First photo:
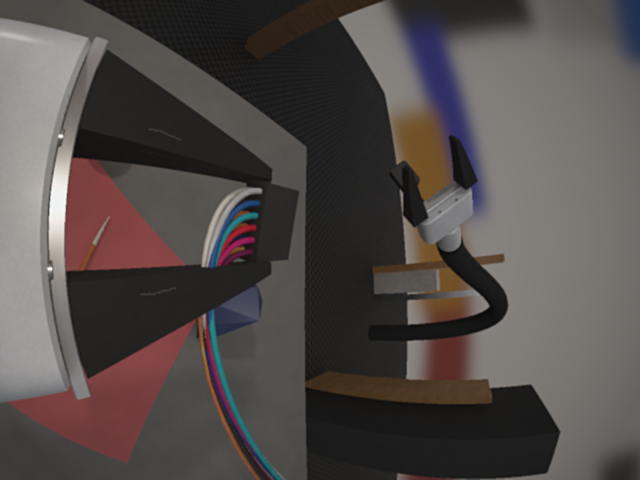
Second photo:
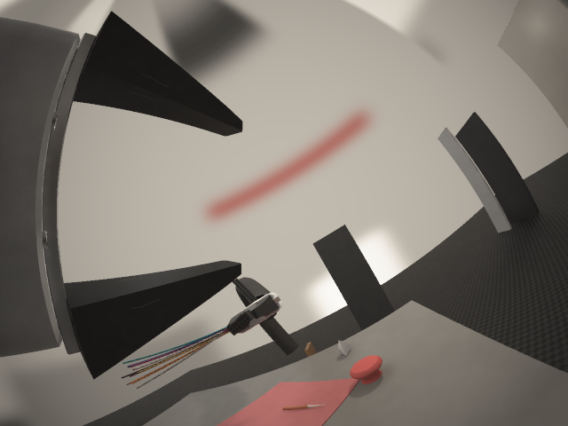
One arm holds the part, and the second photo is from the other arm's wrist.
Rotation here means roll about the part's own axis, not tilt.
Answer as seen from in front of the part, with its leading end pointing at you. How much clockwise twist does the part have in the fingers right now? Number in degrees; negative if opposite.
-11
